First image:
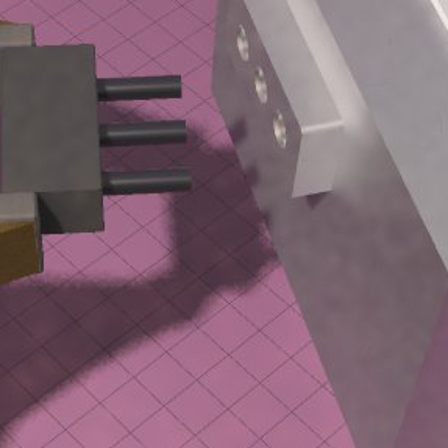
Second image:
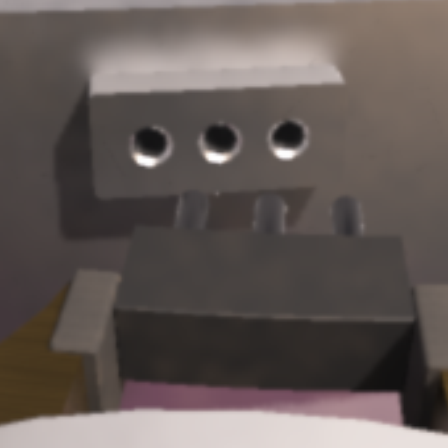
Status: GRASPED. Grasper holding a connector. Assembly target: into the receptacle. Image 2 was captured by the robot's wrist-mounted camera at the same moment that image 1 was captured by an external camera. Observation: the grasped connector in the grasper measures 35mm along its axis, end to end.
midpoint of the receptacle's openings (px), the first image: [260, 84]
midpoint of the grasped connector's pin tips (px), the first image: [185, 131]
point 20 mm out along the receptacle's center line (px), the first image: [163, 102]
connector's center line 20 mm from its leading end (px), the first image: [82, 136]
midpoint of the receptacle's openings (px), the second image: [220, 142]
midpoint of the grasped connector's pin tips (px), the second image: [270, 205]
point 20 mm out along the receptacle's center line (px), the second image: [237, 201]
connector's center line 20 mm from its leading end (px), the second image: [266, 282]
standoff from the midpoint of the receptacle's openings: 17 mm
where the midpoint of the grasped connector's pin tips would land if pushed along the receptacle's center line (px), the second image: [253, 155]
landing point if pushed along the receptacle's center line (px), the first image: [268, 115]
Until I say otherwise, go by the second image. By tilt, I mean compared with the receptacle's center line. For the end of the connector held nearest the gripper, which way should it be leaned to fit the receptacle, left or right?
right
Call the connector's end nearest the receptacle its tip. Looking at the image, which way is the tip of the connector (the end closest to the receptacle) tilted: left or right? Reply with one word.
right
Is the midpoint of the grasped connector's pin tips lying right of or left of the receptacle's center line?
right
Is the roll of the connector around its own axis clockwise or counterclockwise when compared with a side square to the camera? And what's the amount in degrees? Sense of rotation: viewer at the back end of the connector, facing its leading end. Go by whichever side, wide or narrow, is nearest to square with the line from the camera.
1° counterclockwise
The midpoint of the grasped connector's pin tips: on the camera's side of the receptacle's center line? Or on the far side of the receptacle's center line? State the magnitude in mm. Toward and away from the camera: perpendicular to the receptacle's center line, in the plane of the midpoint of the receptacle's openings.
4 mm to the far side
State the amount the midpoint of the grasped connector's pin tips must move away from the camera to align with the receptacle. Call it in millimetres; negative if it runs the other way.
-4
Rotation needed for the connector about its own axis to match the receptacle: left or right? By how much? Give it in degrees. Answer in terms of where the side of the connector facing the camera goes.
0°
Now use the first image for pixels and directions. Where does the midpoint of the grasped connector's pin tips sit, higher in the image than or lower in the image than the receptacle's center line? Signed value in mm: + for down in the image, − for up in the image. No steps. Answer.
6
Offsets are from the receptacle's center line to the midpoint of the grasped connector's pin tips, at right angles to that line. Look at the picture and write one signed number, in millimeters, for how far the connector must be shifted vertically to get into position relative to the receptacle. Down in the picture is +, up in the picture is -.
-6 mm
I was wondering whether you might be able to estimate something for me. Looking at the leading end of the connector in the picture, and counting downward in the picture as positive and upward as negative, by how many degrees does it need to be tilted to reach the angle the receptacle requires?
-8°
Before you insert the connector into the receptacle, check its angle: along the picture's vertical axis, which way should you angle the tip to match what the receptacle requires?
Up
